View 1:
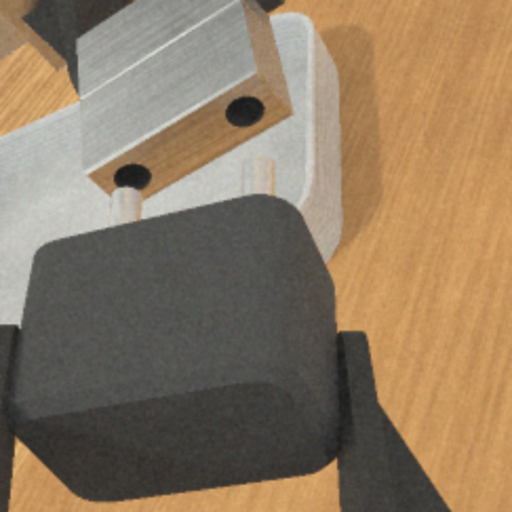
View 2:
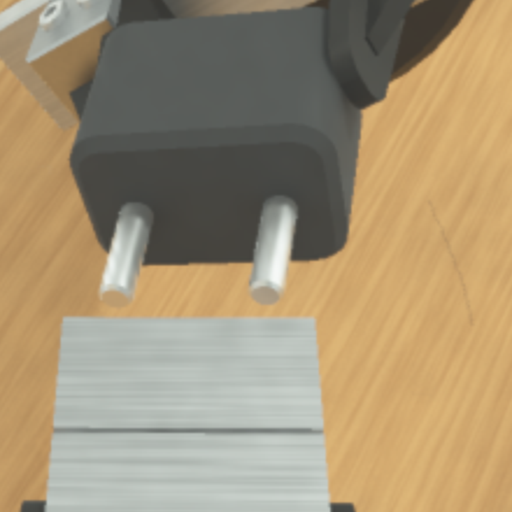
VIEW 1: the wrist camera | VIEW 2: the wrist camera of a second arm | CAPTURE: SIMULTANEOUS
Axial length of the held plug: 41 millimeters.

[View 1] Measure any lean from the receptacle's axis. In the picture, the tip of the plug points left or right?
right
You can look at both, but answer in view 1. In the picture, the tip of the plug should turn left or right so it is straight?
left
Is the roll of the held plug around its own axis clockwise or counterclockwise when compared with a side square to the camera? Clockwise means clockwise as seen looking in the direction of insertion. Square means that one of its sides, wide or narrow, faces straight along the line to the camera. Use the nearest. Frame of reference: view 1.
Counterclockwise
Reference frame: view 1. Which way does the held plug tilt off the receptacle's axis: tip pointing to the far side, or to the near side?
Near side
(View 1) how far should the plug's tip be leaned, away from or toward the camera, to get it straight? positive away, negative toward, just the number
+2°
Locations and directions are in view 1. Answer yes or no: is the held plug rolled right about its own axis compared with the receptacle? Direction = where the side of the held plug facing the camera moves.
Yes
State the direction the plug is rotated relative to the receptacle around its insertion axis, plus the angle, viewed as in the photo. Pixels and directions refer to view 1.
clockwise, 12°
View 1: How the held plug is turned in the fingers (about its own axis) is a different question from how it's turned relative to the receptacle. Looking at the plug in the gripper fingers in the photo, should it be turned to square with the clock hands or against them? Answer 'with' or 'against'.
with
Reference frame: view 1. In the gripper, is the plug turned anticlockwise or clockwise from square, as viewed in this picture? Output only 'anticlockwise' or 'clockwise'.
anticlockwise
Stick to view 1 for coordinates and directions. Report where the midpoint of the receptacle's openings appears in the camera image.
[187, 145]
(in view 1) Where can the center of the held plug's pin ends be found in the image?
[191, 179]
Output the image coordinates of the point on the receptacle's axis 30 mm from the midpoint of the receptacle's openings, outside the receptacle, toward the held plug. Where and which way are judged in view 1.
[211, 310]
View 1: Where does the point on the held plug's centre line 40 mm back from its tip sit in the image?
[172, 441]
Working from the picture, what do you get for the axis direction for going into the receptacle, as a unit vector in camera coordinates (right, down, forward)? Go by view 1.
[-0.10, -0.74, 0.67]
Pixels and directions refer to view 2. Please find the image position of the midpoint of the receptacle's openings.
[188, 343]
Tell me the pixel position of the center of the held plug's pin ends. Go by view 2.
[188, 297]
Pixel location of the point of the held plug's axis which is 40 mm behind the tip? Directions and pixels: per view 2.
[235, 84]
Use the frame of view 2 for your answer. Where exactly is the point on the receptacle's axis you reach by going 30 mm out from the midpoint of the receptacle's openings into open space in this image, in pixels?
[189, 173]
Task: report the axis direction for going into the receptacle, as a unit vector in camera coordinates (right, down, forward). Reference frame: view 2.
[-0.01, 0.81, -0.59]
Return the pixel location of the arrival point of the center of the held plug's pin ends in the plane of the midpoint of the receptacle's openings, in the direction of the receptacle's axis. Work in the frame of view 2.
[188, 342]
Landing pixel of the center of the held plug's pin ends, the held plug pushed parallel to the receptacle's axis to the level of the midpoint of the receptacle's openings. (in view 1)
[186, 144]
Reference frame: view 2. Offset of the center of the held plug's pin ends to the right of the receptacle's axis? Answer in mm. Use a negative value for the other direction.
0.0
